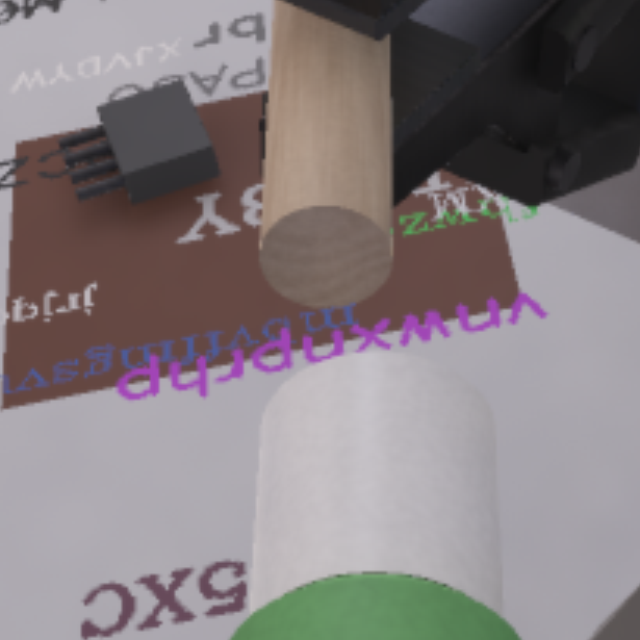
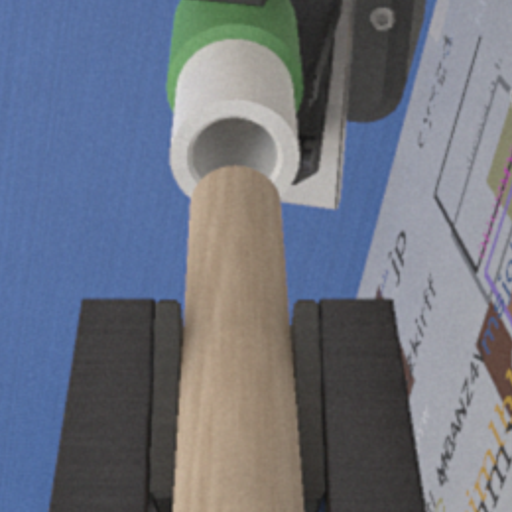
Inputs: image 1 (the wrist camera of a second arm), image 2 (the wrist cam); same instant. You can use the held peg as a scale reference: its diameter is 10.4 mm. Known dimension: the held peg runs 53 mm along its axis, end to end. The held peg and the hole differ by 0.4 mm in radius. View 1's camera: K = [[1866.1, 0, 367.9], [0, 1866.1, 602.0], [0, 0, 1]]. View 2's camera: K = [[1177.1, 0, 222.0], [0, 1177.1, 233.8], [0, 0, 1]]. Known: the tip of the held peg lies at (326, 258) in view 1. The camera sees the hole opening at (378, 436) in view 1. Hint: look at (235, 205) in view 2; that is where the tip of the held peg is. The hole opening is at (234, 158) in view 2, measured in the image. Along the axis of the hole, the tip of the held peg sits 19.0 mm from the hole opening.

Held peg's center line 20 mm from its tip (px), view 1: (329, 100)
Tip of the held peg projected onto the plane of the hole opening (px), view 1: (319, 436)
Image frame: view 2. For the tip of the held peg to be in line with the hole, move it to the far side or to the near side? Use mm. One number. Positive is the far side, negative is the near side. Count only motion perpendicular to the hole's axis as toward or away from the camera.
4.2
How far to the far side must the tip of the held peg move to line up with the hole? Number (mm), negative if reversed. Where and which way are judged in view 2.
4.2
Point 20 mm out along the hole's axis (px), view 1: (380, 249)
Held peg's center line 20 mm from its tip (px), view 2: (236, 307)
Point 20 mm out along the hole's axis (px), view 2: (234, 241)
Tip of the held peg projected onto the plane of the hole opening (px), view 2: (235, 129)
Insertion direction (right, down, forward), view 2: [0.01, -0.54, 0.84]
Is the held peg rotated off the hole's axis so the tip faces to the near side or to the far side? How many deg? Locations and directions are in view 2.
0.6° to the far side
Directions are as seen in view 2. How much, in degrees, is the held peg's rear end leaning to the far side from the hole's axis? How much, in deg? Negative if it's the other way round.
-0.6
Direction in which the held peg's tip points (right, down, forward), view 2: [0.00, -0.53, 0.85]
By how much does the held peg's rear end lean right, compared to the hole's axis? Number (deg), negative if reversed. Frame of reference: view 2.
0.3
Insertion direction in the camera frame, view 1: [-0.01, 0.78, -0.62]
